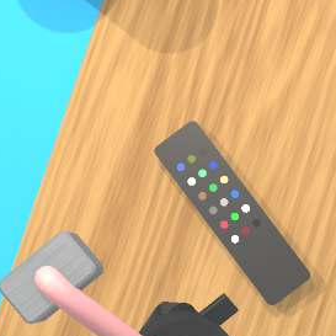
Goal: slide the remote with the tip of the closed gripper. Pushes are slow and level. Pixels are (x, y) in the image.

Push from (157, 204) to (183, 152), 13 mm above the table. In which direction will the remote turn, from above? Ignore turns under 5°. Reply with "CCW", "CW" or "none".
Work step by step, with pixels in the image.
In the image, it goes mostly up.
The center of mass is at (233, 213).
The push's line passes left of the center of mass.
Pushing up, left of the center of mass, turns it clockwise.
Answer: CW
